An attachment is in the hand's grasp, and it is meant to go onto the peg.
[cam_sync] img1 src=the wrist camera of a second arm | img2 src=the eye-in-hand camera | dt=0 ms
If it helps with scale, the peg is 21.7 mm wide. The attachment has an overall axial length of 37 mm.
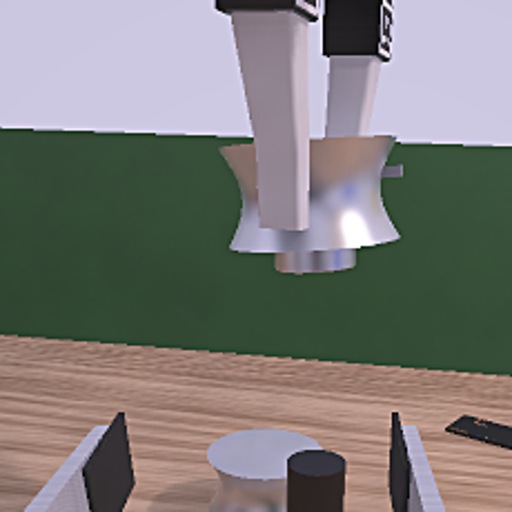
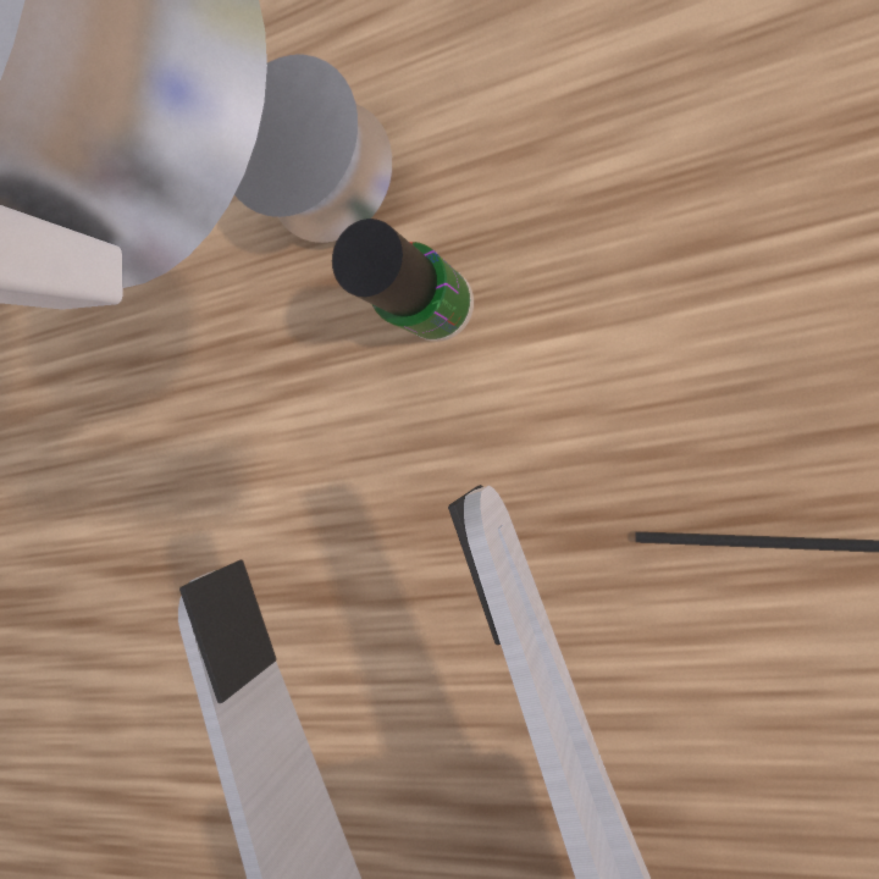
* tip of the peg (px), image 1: [316, 462]
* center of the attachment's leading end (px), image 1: [316, 266]
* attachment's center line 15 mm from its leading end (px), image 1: [312, 219]
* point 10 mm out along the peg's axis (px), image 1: [317, 437]
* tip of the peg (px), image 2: [366, 257]
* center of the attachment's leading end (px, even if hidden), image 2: [168, 131]
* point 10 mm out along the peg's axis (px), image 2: [350, 247]
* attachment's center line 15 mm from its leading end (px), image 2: [80, 82]
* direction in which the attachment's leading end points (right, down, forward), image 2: [0.40, -0.02, 0.91]
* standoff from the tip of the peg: 70 mm
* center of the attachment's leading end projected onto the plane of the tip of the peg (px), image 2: [357, 253]
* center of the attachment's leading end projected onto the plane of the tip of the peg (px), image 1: [310, 459]
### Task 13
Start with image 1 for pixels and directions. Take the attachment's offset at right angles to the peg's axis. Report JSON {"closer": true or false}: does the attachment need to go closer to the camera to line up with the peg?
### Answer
{"closer": true}
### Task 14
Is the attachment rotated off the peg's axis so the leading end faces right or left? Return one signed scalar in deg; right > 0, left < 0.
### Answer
6
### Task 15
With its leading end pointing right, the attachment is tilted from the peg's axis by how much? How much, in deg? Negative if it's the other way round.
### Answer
6
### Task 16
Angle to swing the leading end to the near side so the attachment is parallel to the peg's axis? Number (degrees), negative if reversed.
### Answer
-2
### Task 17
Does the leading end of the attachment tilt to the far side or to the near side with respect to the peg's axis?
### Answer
near side
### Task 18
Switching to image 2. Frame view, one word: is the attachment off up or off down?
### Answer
up
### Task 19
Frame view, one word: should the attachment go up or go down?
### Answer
down
